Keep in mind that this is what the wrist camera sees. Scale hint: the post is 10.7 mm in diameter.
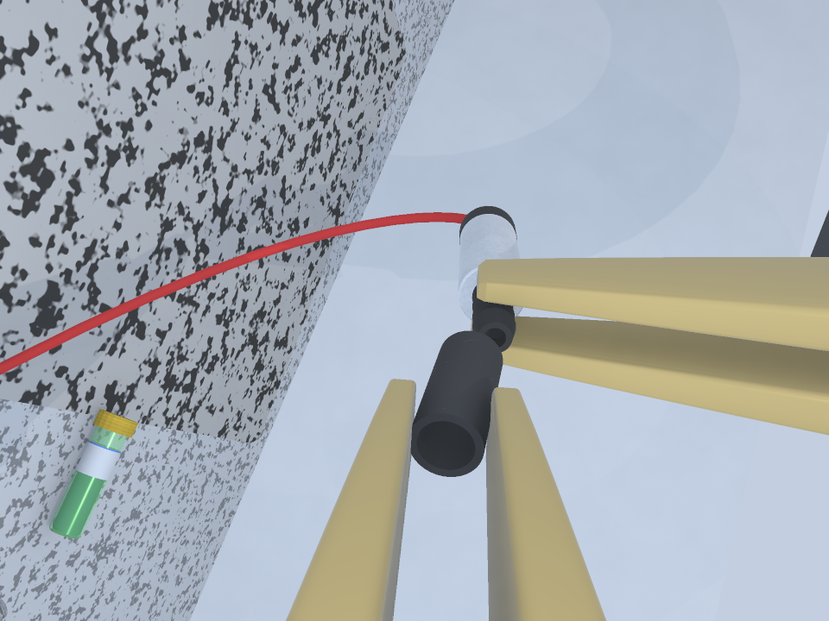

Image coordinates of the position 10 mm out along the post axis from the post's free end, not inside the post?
[496, 357]

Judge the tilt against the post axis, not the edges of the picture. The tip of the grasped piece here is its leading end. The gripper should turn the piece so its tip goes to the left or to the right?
So the tip goes to the left.

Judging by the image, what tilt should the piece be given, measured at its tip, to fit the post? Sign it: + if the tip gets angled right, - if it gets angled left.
-8°

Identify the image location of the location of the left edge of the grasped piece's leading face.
[439, 357]

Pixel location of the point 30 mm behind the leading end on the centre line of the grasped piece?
[448, 436]

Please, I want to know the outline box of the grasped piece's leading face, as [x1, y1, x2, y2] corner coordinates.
[439, 330, 503, 385]

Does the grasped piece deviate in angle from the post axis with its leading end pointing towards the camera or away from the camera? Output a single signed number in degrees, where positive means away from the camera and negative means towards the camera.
-1

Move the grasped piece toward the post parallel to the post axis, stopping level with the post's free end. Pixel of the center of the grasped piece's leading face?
[470, 336]

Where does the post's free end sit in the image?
[494, 338]

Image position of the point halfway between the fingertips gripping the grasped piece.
[451, 416]

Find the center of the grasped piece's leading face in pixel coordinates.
[471, 358]
